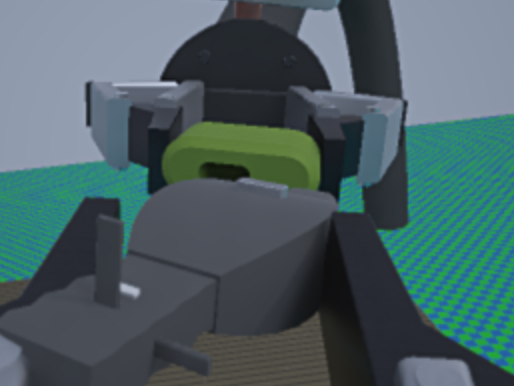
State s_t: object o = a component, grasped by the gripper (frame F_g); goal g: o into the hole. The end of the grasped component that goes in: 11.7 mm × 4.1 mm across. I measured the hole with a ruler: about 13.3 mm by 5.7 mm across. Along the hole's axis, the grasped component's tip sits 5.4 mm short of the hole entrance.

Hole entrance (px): [224, 174]
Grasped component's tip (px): [315, 196]
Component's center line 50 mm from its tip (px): [216, 260]
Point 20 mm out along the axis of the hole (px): [207, 200]
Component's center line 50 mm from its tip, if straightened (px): [310, 306]
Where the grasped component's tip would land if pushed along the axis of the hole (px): [315, 189]
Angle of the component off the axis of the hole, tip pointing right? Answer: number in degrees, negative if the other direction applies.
17.9
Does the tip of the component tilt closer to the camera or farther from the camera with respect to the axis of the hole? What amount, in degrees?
Farther, 1.1°
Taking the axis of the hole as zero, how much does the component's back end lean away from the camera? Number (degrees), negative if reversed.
-1.1
